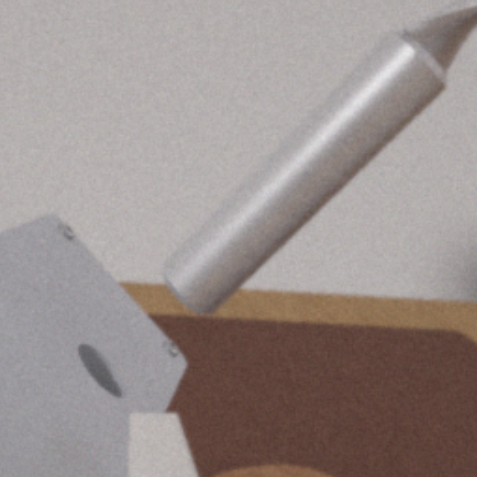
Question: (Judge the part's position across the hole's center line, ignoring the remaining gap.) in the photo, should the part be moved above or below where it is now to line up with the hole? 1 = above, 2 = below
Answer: 2

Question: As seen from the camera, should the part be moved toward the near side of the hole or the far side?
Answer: far

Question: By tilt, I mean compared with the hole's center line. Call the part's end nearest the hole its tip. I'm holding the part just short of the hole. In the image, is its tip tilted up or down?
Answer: Down

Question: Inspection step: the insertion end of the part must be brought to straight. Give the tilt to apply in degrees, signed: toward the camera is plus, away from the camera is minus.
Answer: 3.0°

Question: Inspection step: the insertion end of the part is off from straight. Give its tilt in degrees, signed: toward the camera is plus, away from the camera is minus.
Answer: -3.0°
